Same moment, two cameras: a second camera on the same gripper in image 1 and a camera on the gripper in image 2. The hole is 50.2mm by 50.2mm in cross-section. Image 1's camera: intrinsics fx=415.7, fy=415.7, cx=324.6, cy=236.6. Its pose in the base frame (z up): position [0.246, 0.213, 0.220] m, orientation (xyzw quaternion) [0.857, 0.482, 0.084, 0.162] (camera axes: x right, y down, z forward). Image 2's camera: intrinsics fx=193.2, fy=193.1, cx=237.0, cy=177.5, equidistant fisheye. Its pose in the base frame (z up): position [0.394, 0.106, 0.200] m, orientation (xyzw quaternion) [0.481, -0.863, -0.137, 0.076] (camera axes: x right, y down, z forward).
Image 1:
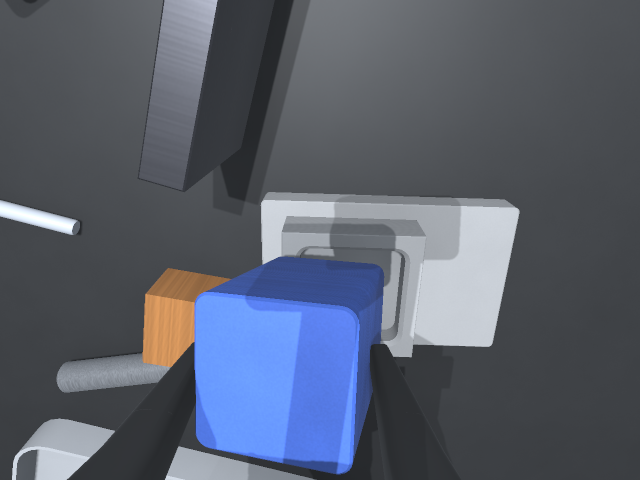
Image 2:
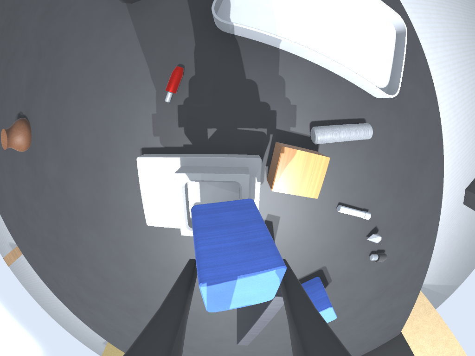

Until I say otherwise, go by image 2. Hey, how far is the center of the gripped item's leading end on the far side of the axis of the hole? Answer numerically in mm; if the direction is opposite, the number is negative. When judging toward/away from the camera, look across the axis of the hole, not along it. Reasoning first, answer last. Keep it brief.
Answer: Image 2: leading end at (223, 224), hole at (212, 208)
Image 1: leading end at (325, 315), hole at (350, 298)
Let g be the gap along the axis, d the offset away from image 2's camera, and s the offset to the right in image 2
s ≈ 12.6 mm
In image 2 it looks 10.4 mm out along the axis: 0.47 g + 0.88 d - 0.07 s = 10.4
In image 1 it looks 6.2 mm out along the axis: 0.49 g - 0.83 d - 0.27 s = 6.2
Solving: g = 21.7 mm, d = 1.2 mm
Answer: 1.2

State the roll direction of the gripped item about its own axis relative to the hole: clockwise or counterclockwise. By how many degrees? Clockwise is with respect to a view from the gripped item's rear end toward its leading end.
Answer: 1° counterclockwise

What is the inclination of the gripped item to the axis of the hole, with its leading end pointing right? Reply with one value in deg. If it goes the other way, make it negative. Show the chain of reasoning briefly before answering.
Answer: Leading end at (223, 224)
50 mm back along its center line: (237, 275)
If it were straight, that would be at (218, 266)
The difference has a component of 21.7 px right
At about 1.58 px/mm, that's 21.7 / 1.58 = 13.7 mm
Its rear end leans asin(13.7 / 50) = 16° that way, so its leading end points left
Answer: -16

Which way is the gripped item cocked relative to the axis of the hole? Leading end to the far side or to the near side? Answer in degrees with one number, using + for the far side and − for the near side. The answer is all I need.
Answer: -11
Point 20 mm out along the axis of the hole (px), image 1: (352, 321)
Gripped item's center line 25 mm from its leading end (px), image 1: (309, 335)
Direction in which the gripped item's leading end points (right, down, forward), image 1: [0.24, -0.12, 0.96]
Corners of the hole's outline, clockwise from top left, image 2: (183, 182), (239, 183), (238, 231), (188, 229)
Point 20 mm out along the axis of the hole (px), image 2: (209, 219)
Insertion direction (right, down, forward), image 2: [0.00, -0.31, 0.95]
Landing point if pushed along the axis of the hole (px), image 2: (225, 212)
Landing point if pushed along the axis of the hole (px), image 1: (325, 291)

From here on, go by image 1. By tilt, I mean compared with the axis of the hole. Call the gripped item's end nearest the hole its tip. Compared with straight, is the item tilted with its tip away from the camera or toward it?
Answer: It's tilted with its tip away from the camera.

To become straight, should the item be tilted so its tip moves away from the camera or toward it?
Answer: It should be tilted so its tip moves toward the camera.
